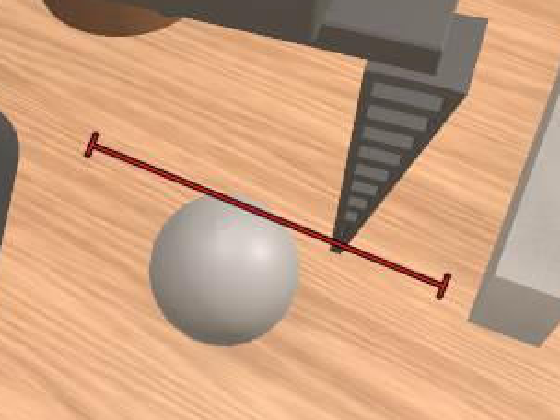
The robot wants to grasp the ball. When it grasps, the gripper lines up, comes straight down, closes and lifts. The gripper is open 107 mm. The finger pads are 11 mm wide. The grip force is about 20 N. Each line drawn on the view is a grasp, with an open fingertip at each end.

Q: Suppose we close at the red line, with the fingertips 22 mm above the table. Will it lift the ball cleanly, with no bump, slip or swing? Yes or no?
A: No
